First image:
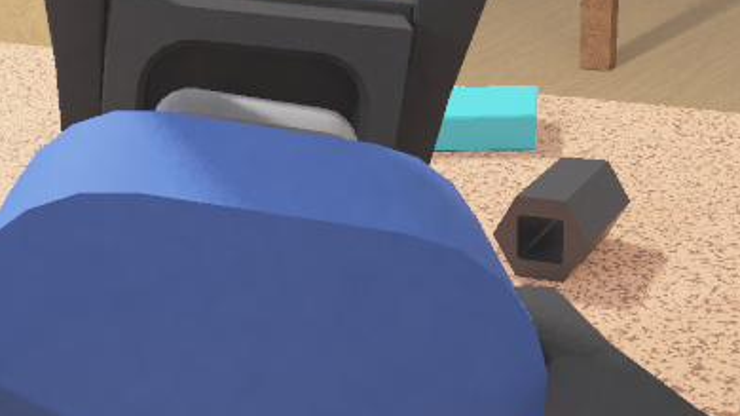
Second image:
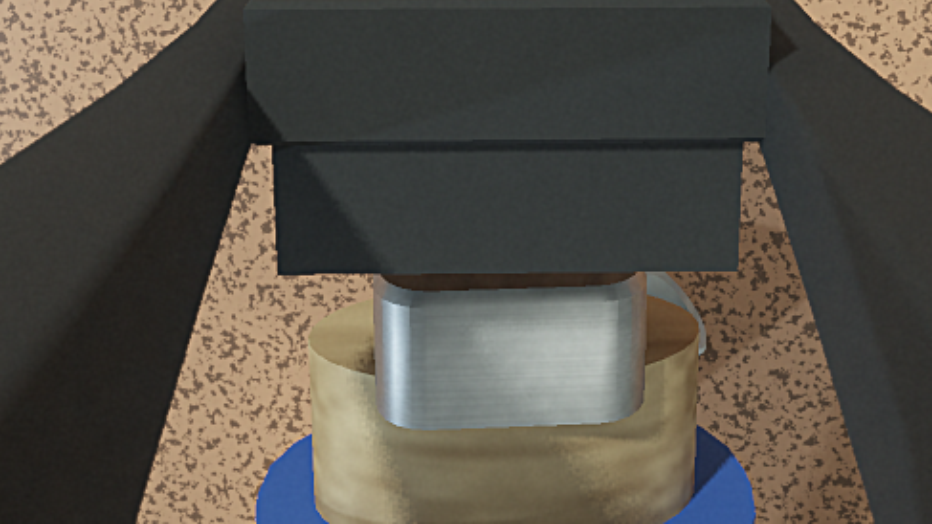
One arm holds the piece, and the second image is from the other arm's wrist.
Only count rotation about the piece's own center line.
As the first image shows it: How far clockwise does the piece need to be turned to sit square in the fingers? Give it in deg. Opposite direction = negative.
-8
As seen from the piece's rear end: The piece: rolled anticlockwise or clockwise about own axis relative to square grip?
Clockwise
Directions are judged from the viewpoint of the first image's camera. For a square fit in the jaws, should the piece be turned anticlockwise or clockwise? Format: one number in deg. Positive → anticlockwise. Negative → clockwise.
8
